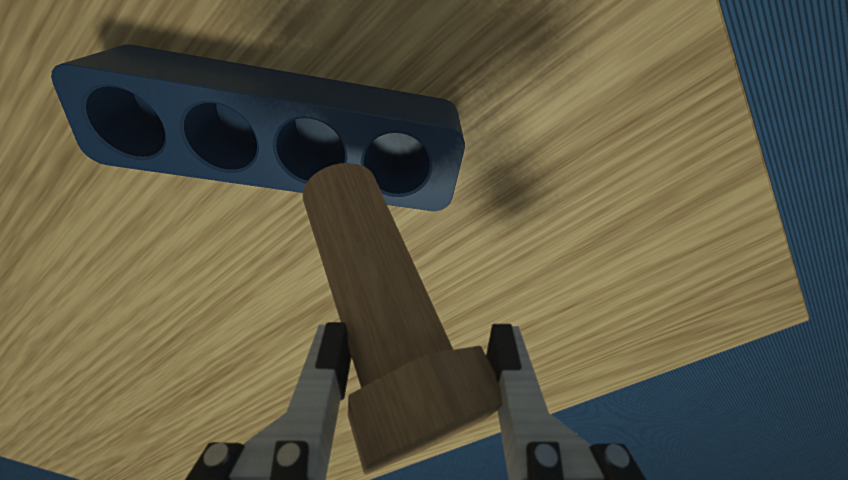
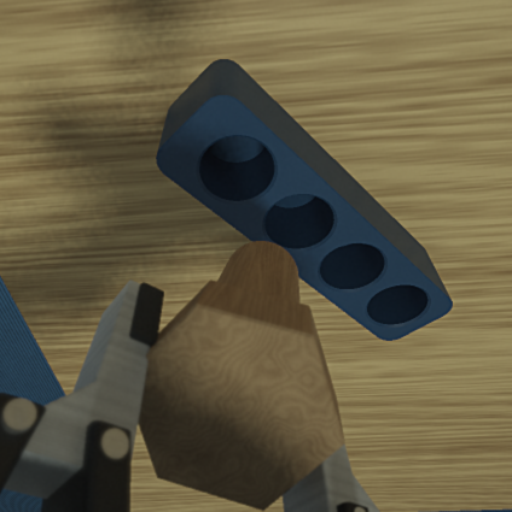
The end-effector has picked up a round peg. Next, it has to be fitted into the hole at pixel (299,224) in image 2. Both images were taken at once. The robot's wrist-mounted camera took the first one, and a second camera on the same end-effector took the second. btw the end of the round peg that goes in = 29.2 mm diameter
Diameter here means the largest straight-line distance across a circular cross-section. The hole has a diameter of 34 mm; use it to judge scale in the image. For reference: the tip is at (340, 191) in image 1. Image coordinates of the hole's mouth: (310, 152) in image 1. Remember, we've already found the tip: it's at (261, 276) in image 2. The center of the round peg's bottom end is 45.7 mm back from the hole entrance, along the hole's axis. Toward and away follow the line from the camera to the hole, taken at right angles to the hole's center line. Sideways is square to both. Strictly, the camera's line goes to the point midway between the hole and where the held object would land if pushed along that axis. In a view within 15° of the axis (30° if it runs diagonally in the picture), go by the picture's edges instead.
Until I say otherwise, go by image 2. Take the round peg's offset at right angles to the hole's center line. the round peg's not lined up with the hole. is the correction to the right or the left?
to the right

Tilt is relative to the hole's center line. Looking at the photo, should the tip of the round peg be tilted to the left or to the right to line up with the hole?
To the left.

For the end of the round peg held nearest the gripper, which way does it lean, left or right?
left

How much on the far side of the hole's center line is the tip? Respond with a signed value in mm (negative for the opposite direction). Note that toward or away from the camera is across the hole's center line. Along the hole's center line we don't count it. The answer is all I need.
-13

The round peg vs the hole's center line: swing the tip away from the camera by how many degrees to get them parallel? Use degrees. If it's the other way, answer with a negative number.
-30

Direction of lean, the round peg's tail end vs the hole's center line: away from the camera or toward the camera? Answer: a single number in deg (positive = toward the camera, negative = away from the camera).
30

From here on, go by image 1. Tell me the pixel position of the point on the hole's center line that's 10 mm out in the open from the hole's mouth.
(305, 161)

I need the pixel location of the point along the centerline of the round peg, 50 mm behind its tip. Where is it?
(381, 299)

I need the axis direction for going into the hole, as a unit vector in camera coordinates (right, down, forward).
[0.00, -0.61, 0.80]

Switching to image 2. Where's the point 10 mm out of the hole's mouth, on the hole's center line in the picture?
(302, 237)

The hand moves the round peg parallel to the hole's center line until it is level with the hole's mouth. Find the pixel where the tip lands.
(255, 208)

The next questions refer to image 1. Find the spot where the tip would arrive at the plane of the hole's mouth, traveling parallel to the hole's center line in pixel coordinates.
(356, 144)

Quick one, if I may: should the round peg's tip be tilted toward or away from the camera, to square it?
Away

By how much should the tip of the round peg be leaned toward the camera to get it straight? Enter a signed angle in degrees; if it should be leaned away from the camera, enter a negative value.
-5°
